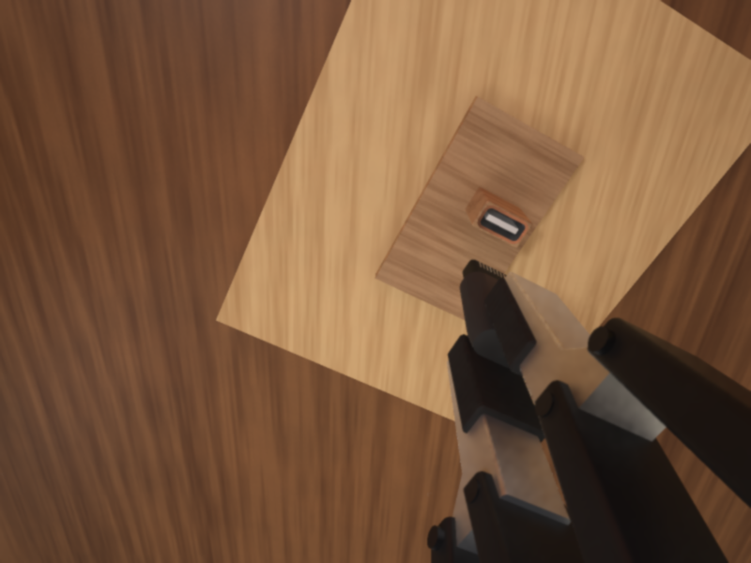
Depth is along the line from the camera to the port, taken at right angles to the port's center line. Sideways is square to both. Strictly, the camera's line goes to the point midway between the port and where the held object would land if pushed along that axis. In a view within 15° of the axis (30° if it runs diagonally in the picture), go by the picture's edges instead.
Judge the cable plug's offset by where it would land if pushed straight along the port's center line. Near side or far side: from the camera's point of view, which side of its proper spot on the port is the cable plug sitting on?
Far side
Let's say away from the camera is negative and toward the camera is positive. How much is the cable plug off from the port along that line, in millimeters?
-6.6 mm
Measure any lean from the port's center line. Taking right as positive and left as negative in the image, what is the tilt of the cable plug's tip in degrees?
4°
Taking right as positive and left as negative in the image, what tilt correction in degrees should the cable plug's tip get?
-4°
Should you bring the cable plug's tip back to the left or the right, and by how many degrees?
The left, 4°
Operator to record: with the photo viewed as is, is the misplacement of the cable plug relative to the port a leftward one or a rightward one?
Leftward
